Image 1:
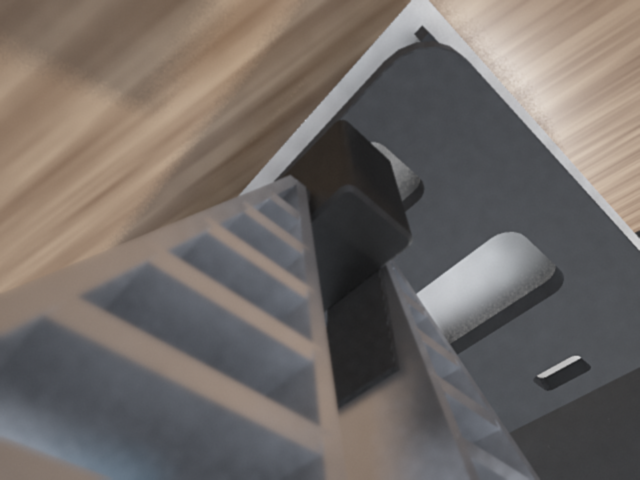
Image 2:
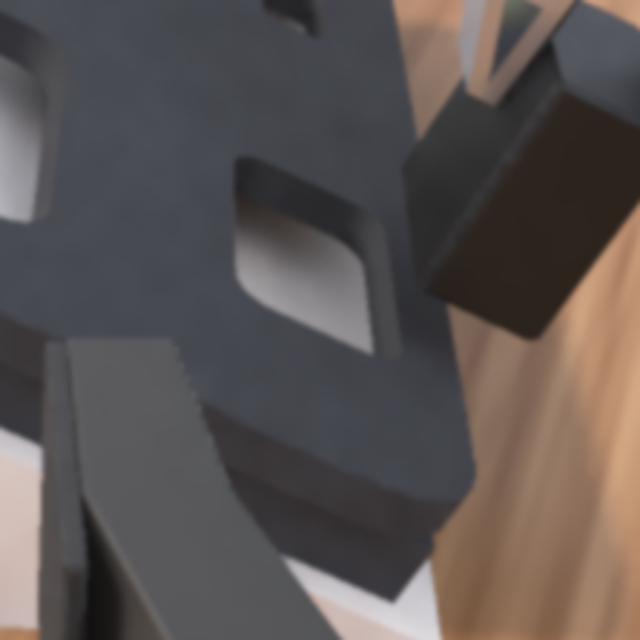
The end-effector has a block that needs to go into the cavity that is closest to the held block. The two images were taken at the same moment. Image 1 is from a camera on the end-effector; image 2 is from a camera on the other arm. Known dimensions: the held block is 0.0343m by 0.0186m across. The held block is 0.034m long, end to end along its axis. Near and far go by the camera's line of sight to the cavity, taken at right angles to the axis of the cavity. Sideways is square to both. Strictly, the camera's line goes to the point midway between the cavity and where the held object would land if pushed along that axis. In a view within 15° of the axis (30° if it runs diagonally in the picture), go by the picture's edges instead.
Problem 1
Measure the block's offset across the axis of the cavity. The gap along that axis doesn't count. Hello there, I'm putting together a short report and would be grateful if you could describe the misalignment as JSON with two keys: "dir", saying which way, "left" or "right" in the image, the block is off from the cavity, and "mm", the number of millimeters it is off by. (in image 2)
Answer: {"dir": "right", "mm": 16.9}

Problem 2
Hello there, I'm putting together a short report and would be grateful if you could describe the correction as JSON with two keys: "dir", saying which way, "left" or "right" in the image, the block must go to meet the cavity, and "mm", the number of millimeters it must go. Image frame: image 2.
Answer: {"dir": "left", "mm": 16.9}

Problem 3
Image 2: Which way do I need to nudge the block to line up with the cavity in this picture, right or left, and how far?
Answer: Left, 16.9 mm
